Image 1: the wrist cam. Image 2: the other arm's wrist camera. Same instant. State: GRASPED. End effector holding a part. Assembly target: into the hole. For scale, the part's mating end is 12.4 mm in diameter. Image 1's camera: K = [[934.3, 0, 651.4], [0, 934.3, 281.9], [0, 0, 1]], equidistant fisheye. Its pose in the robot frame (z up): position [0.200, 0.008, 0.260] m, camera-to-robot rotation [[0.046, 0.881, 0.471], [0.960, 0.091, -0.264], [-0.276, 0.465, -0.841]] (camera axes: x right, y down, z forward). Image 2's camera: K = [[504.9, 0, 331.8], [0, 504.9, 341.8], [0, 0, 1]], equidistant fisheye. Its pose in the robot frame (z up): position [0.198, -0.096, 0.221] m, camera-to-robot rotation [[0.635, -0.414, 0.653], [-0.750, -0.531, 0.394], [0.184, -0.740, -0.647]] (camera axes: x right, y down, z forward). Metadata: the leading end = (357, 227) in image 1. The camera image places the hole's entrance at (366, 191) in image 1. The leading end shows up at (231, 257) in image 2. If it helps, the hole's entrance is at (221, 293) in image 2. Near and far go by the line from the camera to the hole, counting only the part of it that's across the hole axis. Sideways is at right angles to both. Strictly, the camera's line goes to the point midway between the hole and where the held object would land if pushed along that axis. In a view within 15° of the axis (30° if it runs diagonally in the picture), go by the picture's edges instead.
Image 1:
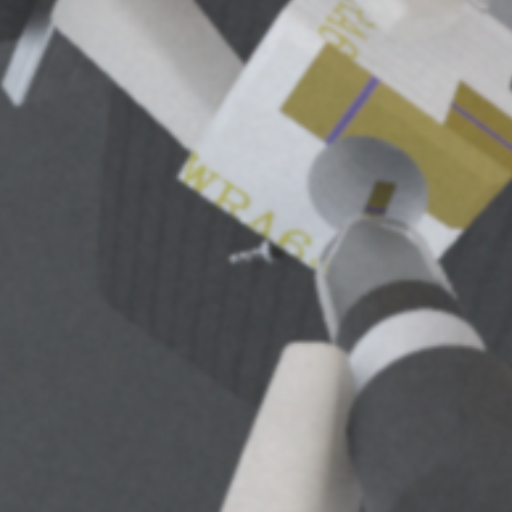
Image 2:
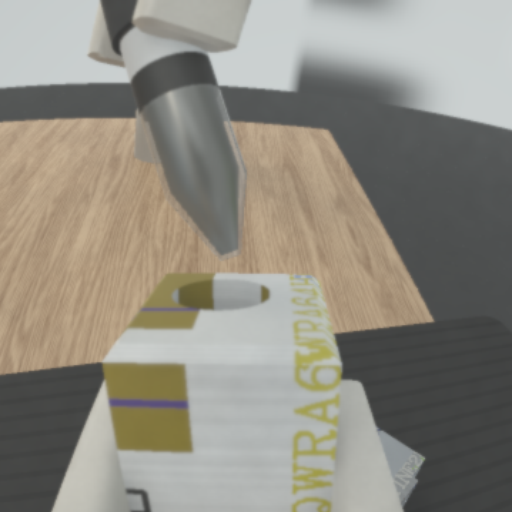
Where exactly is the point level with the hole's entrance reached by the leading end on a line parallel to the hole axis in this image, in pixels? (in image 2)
(231, 291)
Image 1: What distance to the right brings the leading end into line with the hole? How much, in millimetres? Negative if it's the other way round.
-0.7
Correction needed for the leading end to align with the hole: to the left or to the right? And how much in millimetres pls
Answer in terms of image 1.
0.7 mm left
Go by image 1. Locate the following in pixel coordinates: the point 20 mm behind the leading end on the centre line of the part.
(392, 315)
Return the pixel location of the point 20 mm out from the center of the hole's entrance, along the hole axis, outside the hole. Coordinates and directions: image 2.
(221, 154)
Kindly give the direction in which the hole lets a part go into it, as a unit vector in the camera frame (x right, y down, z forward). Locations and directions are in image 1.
[-0.02, -0.60, 0.80]
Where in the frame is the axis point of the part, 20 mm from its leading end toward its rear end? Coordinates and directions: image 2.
(188, 131)
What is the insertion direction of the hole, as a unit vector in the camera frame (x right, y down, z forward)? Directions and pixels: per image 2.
[-0.06, 0.92, 0.40]
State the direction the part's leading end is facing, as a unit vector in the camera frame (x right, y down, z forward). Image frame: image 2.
[0.32, 0.93, 0.19]
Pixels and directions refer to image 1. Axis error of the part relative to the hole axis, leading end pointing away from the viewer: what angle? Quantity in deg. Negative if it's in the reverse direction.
17.5
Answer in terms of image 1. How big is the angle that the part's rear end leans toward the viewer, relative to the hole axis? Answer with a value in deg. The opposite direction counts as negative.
17.5
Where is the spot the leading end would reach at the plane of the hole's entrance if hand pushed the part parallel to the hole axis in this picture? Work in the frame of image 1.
(368, 203)
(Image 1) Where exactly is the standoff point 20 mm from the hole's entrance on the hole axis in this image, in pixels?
(322, 297)
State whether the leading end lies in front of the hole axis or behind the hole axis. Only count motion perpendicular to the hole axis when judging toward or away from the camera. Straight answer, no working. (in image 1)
Behind
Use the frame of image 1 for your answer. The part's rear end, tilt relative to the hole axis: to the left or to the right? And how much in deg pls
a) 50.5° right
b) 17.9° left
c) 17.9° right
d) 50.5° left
c
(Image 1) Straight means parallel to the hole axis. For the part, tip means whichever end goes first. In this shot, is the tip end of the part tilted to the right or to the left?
It's tilted to the left.
